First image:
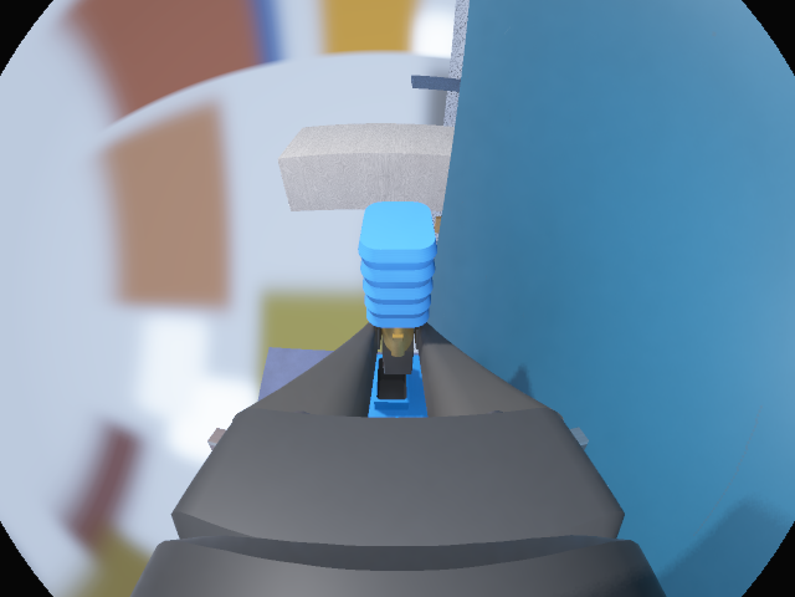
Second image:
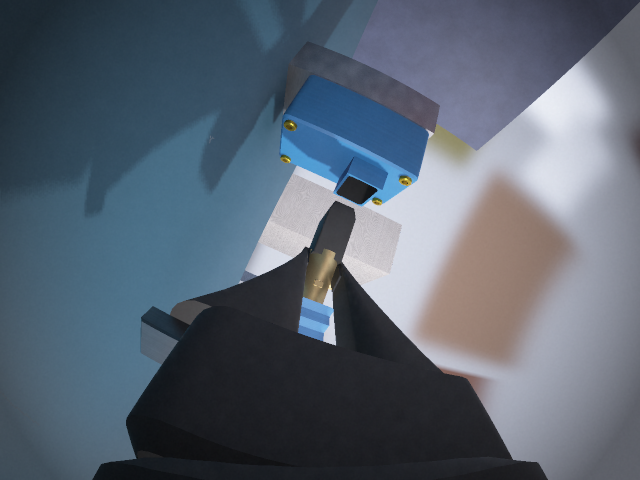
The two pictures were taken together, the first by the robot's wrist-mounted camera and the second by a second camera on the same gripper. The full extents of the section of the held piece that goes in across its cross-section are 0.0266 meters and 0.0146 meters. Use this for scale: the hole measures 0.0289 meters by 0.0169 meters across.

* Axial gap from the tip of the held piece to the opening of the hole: 0.012 m
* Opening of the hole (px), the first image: (391, 378)

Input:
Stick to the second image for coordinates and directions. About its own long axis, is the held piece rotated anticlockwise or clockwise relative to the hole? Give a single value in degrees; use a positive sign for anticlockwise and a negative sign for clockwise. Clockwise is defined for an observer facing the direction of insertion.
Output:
0

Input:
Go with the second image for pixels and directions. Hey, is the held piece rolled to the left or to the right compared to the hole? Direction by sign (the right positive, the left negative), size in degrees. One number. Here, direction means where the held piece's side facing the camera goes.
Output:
0

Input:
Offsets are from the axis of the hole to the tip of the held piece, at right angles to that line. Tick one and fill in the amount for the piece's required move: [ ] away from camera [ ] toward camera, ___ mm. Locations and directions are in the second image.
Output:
Toward camera, 5 mm

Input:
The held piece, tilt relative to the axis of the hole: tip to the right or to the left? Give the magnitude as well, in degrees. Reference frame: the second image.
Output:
Left, 2 deg

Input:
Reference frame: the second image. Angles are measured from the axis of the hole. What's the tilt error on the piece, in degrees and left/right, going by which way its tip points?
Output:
2° left
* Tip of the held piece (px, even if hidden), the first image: (397, 358)
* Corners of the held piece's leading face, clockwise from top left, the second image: (335, 200), (354, 208), (343, 220), (326, 213)

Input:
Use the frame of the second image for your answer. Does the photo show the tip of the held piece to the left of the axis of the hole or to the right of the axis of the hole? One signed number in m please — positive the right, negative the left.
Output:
-0.004

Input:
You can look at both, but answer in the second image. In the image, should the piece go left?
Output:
No

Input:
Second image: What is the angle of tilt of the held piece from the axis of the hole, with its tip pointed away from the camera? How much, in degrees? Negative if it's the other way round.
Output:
5

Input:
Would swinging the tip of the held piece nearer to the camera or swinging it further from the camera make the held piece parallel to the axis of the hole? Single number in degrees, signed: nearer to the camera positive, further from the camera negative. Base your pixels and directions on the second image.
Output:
5
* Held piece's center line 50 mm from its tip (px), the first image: (397, 299)
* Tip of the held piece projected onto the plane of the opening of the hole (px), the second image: (347, 192)
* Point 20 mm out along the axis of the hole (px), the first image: (392, 358)
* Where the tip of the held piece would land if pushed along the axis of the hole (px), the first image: (397, 369)
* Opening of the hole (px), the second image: (355, 191)
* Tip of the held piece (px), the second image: (339, 211)
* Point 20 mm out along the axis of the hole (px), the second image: (342, 224)
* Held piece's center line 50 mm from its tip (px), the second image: (308, 297)

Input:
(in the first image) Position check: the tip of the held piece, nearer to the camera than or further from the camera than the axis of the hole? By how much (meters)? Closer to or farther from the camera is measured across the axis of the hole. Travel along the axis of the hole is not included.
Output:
Further, 0.006 m
